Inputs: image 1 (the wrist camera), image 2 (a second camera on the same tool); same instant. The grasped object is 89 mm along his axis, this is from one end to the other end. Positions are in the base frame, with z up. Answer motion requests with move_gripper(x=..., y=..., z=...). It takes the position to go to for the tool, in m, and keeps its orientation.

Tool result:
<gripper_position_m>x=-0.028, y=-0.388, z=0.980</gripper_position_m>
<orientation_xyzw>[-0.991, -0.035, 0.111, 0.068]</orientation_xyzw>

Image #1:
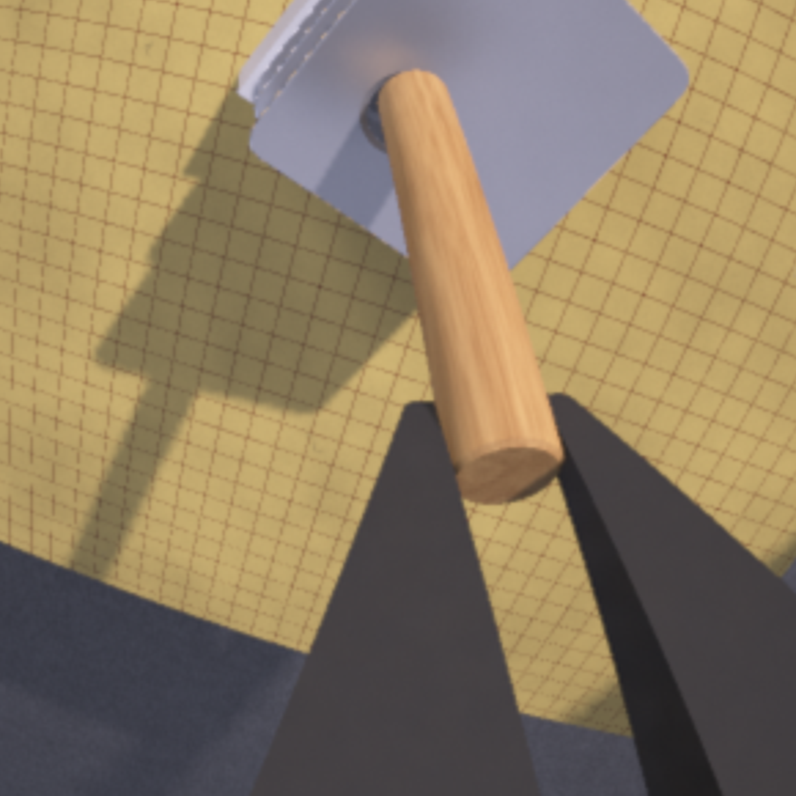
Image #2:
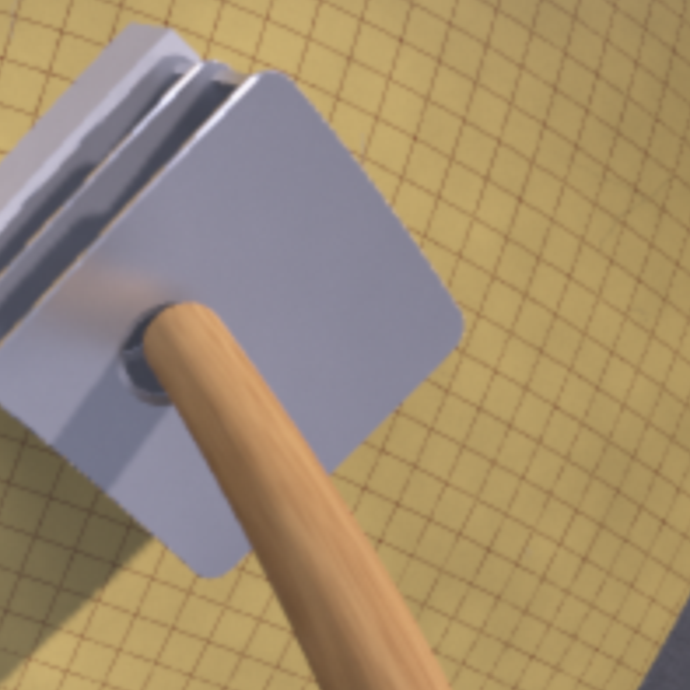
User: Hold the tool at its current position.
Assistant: move_gripper(x=-0.028, y=-0.388, z=0.980)
